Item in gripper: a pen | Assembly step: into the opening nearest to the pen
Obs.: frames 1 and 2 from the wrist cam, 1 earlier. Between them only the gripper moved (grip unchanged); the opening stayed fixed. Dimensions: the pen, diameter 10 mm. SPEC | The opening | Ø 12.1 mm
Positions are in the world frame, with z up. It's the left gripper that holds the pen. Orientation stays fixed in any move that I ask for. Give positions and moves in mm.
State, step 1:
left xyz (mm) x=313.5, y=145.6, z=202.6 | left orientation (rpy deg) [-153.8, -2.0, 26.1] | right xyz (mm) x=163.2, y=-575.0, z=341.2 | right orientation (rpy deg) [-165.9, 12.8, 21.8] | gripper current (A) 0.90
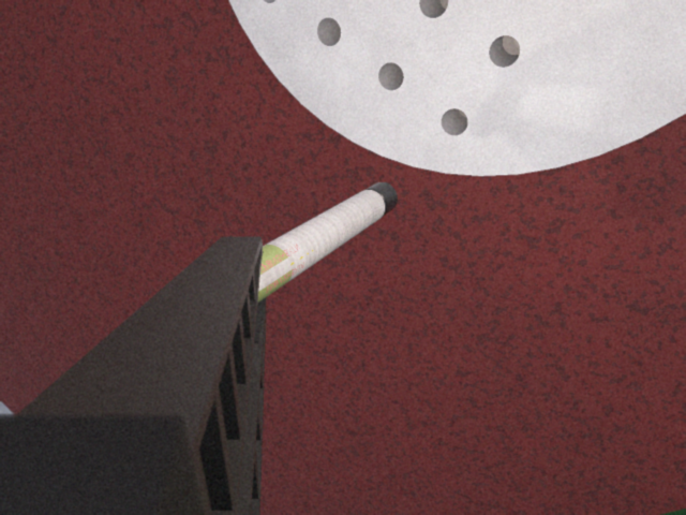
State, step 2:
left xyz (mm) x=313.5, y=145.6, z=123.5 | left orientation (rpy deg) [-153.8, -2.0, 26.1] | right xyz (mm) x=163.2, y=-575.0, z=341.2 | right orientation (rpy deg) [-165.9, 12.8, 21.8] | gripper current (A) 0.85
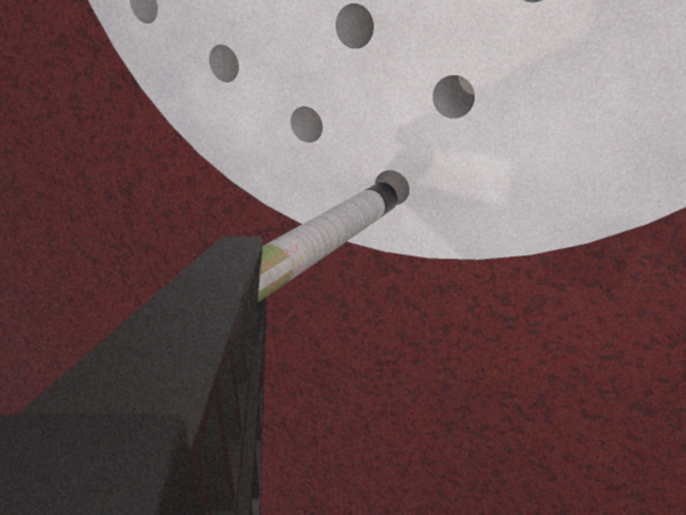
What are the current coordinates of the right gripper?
x=163.2, y=-575.0, z=341.2
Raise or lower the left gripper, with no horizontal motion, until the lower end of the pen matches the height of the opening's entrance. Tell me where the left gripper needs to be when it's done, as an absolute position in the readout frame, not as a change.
x=313.5, y=145.6, z=121.8
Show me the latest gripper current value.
0.85 A
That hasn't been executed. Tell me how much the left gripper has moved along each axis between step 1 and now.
x=0.0, y=0.0, z=-79.1
